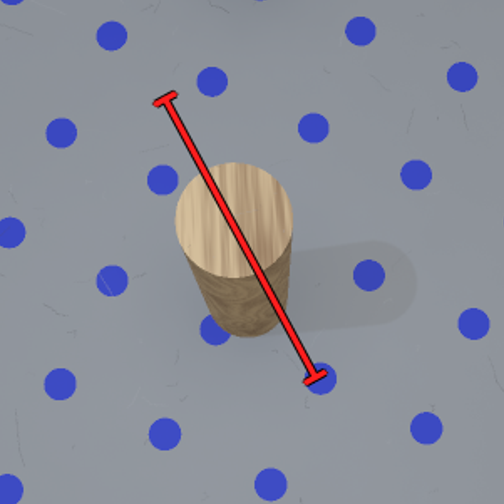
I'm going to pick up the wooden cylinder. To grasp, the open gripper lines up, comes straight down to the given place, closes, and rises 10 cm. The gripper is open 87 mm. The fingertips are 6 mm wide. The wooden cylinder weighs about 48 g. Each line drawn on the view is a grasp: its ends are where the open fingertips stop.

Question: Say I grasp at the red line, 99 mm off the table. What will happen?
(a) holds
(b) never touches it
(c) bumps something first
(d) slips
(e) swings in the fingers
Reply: a
